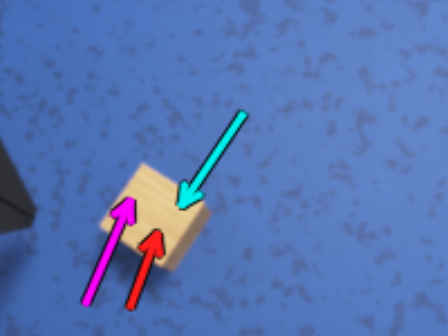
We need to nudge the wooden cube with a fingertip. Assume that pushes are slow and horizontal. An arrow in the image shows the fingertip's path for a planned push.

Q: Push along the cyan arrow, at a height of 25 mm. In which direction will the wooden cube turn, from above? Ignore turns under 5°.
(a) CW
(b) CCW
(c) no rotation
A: a
